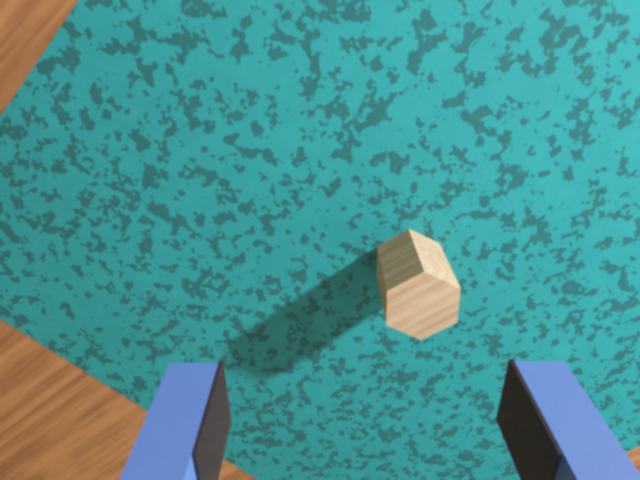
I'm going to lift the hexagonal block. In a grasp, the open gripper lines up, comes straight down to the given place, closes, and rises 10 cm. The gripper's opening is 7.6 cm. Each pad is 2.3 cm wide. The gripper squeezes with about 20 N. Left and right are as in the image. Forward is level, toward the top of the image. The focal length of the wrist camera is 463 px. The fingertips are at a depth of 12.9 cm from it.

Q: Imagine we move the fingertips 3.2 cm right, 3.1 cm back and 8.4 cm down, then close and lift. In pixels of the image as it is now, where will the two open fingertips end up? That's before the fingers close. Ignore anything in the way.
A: (335, 307) and (498, 306)

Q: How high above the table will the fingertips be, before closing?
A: 2.5 cm

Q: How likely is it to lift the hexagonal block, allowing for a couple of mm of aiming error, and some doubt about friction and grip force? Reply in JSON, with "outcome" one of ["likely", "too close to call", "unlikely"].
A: {"outcome": "likely"}
